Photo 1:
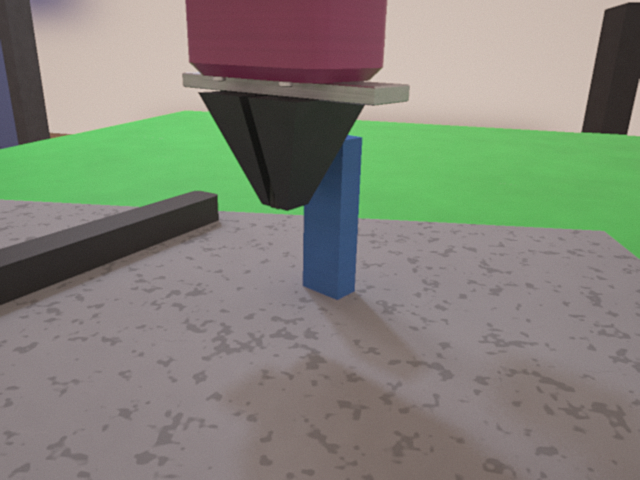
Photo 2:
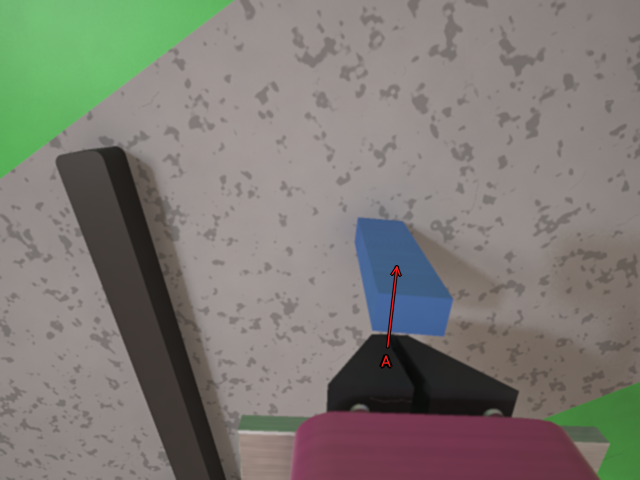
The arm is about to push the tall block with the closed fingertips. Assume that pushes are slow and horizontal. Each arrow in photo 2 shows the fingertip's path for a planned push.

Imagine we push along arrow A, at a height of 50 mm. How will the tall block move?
It starts to tip over.
